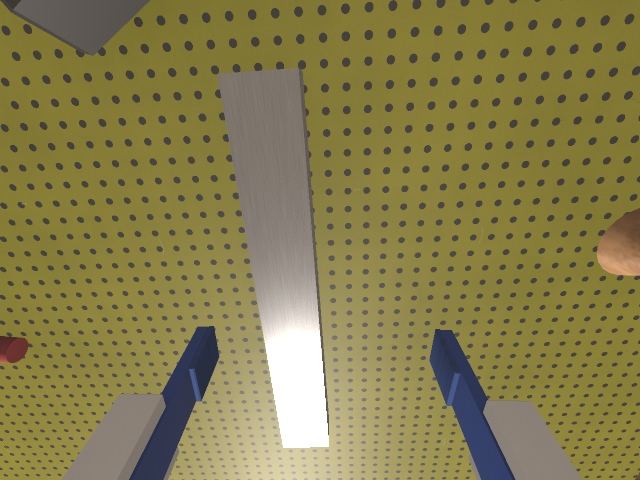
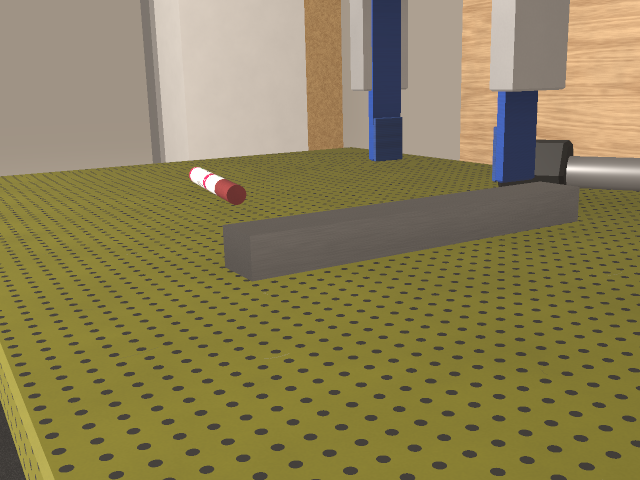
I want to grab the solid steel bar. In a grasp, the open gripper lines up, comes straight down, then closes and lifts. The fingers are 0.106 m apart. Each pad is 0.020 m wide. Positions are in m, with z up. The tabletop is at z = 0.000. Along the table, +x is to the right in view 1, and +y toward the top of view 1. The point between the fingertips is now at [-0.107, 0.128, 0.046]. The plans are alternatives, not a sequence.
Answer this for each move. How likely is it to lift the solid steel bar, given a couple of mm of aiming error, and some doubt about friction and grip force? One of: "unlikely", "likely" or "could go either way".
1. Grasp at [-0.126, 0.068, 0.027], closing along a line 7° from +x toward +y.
unlikely
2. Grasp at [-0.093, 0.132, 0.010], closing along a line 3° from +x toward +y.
likely
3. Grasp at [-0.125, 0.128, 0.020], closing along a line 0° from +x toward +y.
could go either way
